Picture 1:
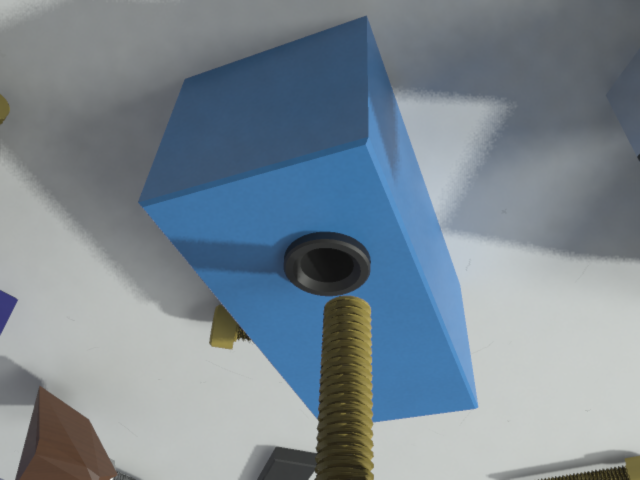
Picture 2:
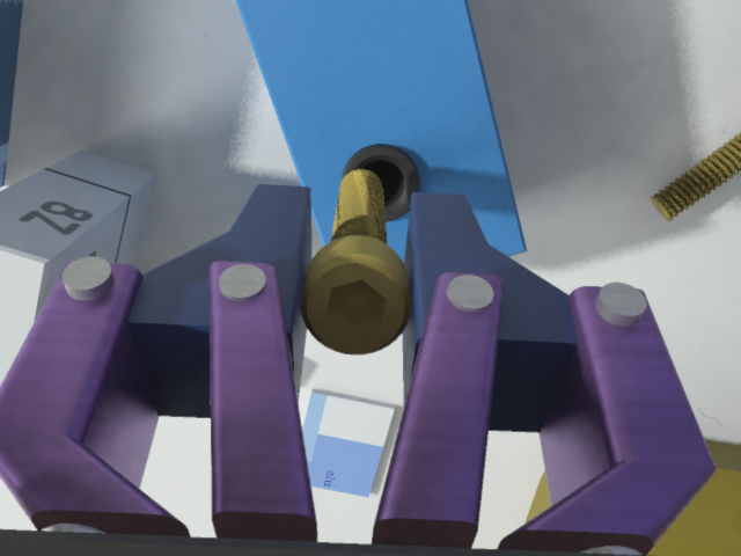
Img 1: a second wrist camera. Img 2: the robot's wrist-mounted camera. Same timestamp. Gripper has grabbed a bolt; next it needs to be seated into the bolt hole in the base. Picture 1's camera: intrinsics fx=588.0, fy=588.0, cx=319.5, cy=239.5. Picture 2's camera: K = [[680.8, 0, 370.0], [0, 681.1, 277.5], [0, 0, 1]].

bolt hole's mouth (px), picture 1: (326, 270)
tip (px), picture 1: (347, 309)
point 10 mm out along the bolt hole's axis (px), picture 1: (324, 318)
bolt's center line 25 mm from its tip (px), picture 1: (344, 459)
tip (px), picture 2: (361, 190)
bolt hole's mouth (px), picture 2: (380, 185)
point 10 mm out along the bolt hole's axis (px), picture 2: (381, 199)
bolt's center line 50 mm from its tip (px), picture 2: (355, 304)
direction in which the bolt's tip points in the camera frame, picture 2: [0.00, -0.37, 0.93]
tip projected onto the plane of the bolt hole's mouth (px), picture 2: (361, 180)
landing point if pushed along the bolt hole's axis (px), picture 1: (347, 274)
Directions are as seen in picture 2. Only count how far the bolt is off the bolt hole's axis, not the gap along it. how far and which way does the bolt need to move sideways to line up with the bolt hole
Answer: 3.6 mm right
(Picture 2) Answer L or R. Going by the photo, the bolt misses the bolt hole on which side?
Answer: L
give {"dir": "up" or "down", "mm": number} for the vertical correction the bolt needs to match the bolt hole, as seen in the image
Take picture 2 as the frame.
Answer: {"dir": "down", "mm": 1.0}
